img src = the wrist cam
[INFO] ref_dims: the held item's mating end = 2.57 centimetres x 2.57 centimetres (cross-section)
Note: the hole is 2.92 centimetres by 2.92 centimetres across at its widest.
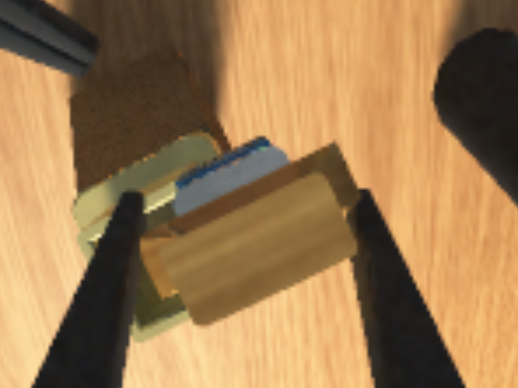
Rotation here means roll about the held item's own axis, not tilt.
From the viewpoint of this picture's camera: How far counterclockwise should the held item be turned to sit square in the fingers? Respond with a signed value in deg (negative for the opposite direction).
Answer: -25

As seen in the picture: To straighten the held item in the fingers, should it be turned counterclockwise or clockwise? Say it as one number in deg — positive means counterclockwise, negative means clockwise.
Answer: -25

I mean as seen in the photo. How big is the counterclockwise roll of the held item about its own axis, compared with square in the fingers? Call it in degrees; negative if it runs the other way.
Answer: 25
